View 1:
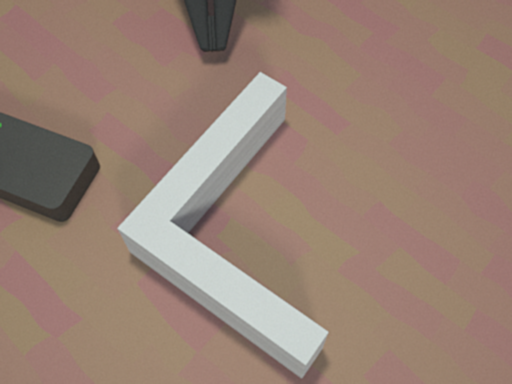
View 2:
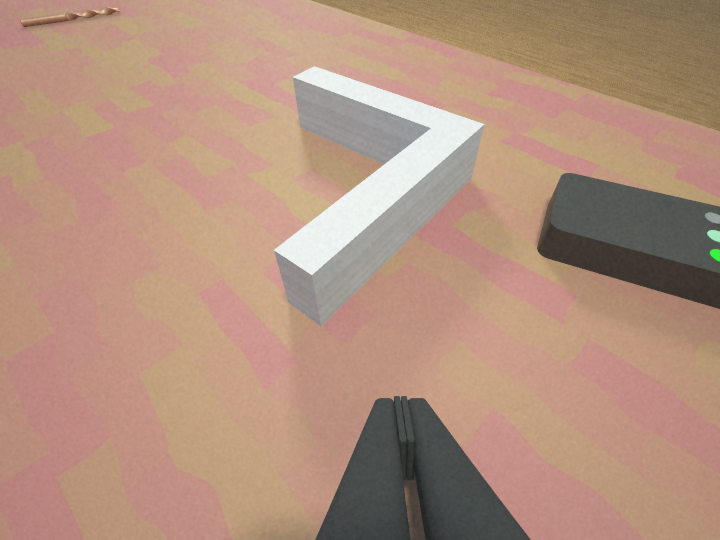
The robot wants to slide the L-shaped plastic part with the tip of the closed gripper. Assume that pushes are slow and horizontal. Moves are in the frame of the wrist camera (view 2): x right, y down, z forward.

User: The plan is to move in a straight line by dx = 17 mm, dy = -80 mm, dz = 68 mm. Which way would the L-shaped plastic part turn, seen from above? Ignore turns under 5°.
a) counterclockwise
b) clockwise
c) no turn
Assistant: c

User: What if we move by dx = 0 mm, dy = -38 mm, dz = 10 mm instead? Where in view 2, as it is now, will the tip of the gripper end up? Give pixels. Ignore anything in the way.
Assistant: (397, 292)

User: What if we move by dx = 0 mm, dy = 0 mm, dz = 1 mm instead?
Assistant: (399, 411)

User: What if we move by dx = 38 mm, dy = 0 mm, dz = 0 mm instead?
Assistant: (519, 413)
